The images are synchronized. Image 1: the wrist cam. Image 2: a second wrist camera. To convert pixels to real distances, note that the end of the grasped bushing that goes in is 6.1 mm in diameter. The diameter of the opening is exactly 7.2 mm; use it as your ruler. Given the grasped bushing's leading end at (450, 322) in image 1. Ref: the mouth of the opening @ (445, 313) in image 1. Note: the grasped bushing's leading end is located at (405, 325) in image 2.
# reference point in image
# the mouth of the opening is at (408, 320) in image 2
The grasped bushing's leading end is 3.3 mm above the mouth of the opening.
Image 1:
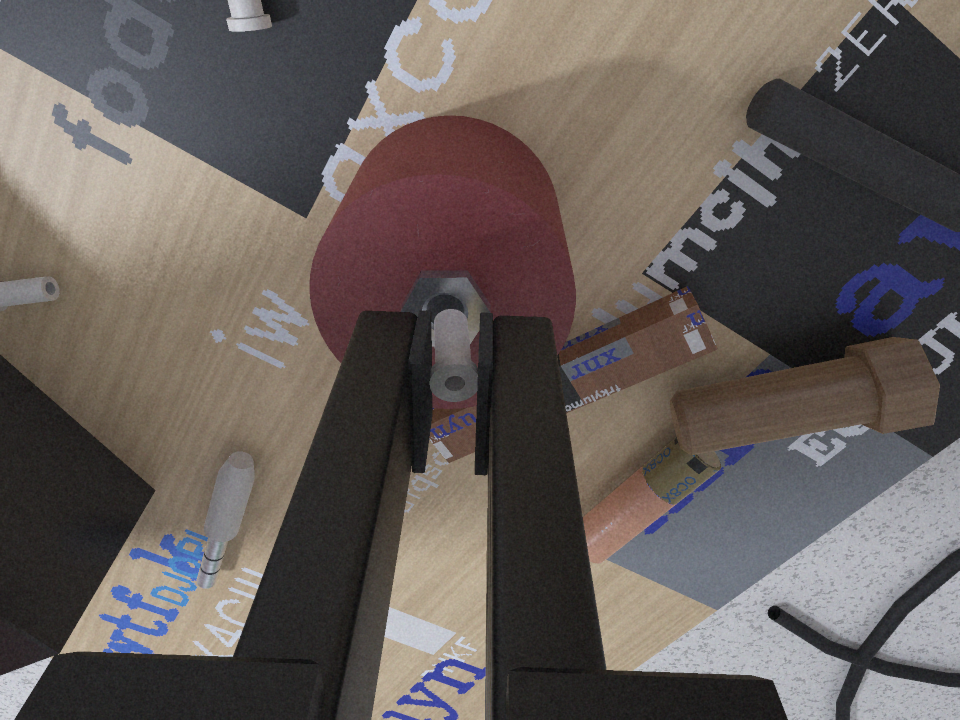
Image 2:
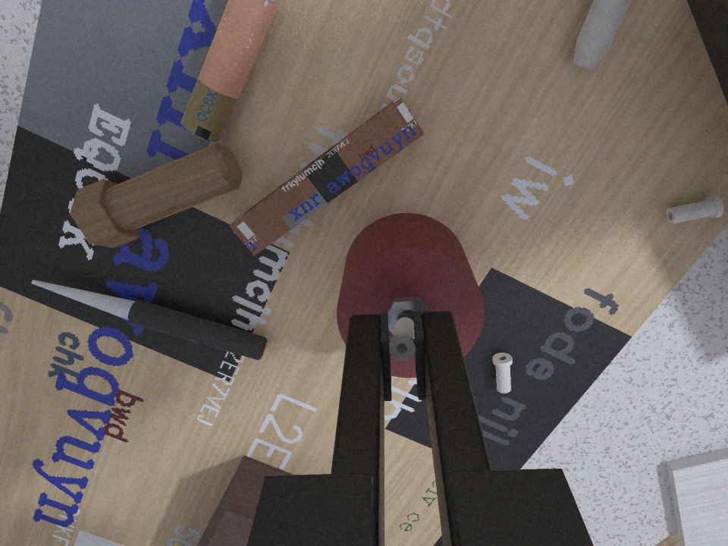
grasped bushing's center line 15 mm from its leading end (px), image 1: (454, 377)
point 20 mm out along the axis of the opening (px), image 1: (437, 376)
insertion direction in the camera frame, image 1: [0.02, -0.56, 0.83]
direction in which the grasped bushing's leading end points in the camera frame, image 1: [-0.08, -0.64, 0.76]
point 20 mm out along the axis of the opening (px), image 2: (411, 353)
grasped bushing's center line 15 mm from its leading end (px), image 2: (402, 346)
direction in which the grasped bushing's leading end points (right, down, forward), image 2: [0.14, -0.31, 0.94]
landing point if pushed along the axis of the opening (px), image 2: (404, 320)
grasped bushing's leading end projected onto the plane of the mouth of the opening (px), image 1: (451, 313)

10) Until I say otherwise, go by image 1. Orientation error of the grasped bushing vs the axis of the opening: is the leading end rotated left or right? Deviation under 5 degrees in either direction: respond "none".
left

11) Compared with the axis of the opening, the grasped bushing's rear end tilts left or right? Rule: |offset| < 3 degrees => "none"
right

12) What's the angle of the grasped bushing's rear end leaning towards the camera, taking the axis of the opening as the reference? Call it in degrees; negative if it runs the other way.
-5.0

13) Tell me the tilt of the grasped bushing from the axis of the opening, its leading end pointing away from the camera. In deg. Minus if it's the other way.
-5.0
